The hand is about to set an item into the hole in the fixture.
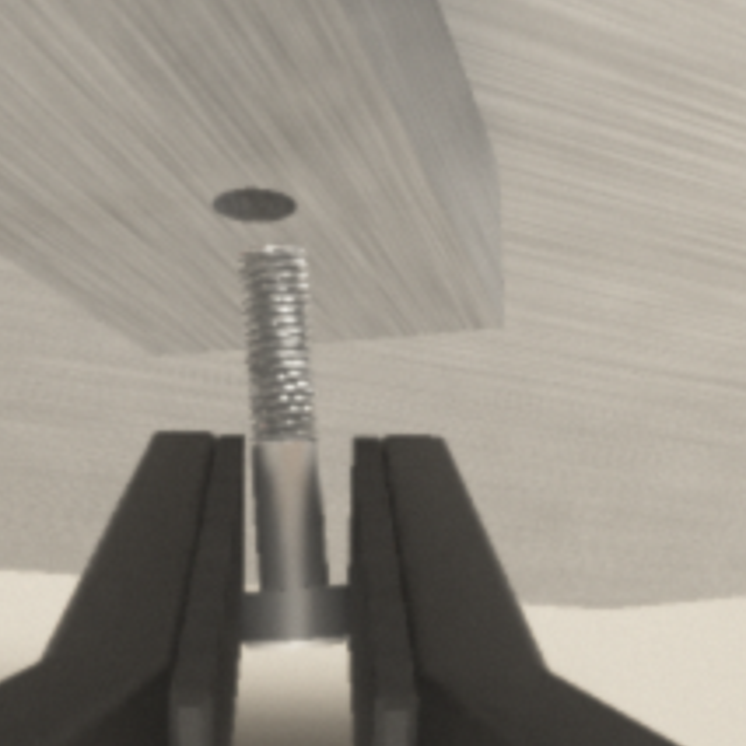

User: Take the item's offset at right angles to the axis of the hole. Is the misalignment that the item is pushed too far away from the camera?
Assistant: No
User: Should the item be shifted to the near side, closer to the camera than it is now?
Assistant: No
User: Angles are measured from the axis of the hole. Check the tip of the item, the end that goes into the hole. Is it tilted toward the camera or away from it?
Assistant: Toward the camera
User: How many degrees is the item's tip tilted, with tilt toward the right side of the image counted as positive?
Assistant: -5°
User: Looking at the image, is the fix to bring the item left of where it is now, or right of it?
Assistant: The fix is to bring it left.
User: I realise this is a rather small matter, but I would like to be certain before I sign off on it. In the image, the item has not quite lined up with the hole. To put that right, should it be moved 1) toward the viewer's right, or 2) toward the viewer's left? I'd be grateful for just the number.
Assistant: 2
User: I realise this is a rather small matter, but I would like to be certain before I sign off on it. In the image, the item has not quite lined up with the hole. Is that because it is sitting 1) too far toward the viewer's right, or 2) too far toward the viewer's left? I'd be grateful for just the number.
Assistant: 1
